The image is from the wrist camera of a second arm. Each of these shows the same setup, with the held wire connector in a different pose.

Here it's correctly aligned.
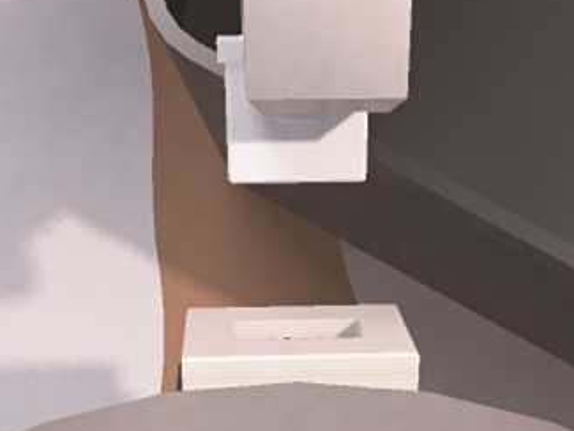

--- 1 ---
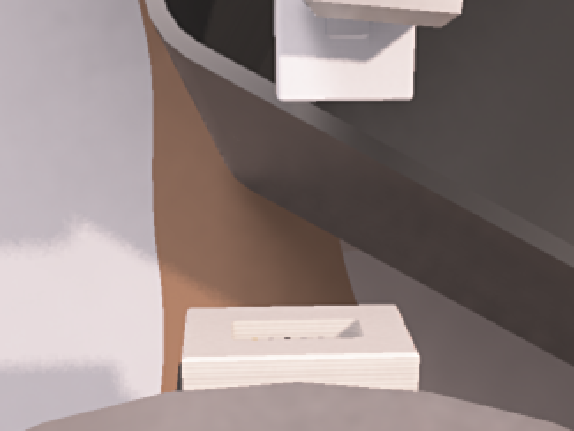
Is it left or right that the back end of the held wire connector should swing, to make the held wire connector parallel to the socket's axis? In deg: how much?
0 deg
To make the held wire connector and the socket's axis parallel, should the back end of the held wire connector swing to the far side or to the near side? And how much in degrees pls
1 deg to the near side
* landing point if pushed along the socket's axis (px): x=339, y=313

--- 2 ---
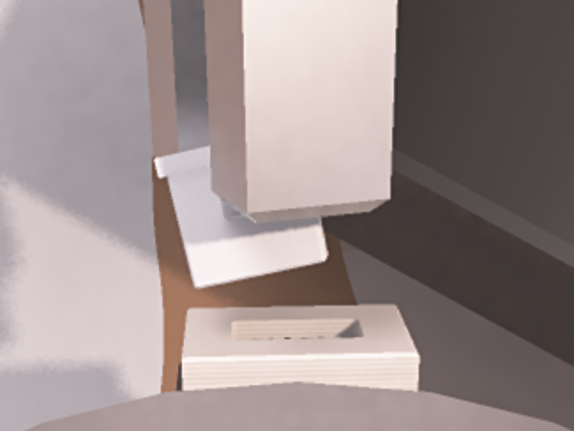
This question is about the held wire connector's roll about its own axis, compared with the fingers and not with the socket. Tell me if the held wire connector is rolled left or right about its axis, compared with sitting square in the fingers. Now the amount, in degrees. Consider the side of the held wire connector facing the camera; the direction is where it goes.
23 deg left
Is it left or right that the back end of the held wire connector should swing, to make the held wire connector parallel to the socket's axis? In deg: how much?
12 deg right
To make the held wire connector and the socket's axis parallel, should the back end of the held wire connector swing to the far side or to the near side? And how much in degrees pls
10 deg to the near side
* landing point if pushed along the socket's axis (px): x=263, y=340

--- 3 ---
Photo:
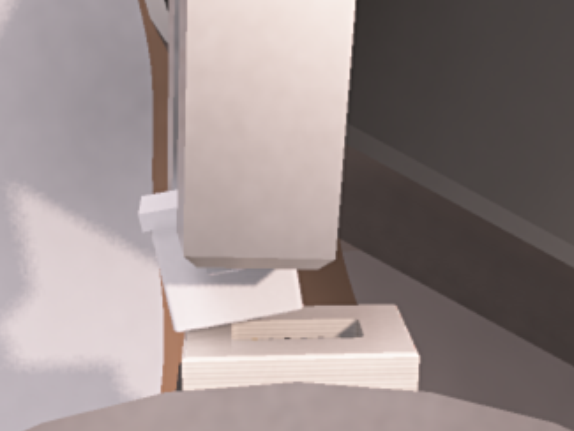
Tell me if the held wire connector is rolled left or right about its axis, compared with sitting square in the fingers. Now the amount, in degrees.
6 deg left
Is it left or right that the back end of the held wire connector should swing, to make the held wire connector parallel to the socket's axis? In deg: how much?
9 deg right
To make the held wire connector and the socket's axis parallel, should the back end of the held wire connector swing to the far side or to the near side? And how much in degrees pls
4 deg to the far side
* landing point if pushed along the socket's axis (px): x=238, y=332
